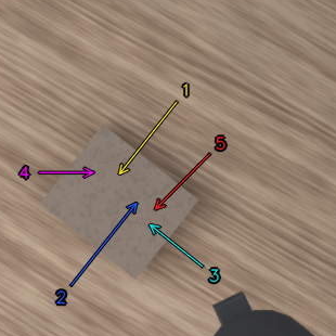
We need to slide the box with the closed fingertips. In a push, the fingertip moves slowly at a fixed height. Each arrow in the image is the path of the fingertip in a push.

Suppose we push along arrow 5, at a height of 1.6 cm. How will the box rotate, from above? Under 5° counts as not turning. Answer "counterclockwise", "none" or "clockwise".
clockwise
